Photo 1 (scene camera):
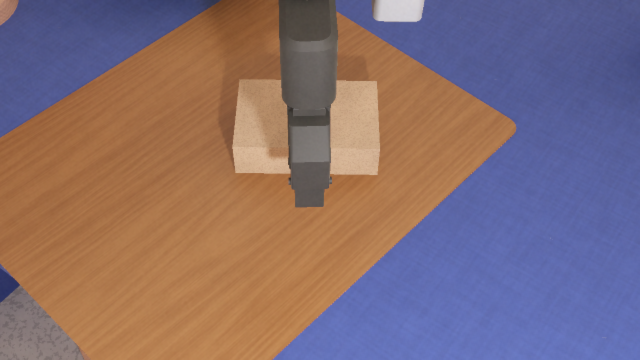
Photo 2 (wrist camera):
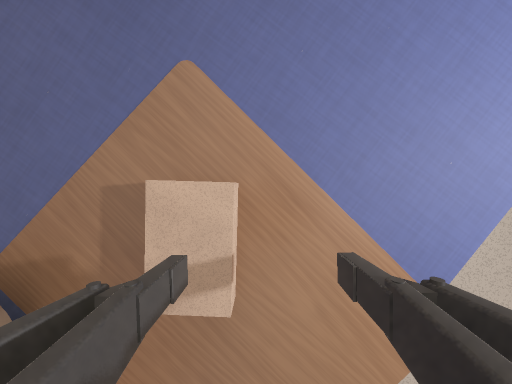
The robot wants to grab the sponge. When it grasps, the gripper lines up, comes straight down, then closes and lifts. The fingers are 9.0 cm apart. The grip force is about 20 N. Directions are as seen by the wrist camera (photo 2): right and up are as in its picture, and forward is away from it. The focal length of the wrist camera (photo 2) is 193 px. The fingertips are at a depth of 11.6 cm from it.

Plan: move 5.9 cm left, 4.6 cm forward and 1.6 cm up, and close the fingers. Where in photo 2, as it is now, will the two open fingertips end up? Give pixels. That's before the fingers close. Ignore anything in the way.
(138, 229) and (243, 227)

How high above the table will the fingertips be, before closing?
1.8 cm

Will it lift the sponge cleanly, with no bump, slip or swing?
Yes
